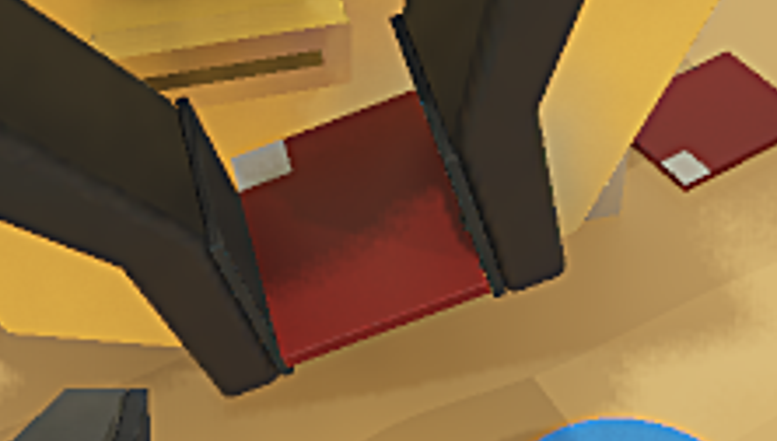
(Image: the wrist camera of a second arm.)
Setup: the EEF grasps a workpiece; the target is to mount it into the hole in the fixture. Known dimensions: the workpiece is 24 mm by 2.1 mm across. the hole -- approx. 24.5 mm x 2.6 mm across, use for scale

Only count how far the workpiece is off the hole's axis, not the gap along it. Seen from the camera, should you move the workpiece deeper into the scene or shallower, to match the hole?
Shallower

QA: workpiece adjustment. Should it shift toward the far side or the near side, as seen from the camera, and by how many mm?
Near side, 3.7 mm

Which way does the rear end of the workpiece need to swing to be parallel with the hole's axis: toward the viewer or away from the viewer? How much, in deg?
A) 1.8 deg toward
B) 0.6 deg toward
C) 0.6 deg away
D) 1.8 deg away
A

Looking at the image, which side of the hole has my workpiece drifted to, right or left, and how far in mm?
Right, 9.5 mm

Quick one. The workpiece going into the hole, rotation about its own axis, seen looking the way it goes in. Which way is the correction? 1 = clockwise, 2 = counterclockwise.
1

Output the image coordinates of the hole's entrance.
x=227, y=72

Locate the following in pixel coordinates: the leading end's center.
x=324, y=128

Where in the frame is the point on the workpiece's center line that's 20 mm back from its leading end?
x=362, y=246

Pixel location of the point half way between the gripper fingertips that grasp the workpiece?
x=370, y=261

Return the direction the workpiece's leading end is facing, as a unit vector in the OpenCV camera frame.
[-0.22, -0.71, 0.67]

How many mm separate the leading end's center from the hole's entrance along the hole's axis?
10.9 mm

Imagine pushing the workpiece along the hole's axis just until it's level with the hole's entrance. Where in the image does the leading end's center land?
x=306, y=72

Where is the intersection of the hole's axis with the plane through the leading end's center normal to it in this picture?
x=243, y=129
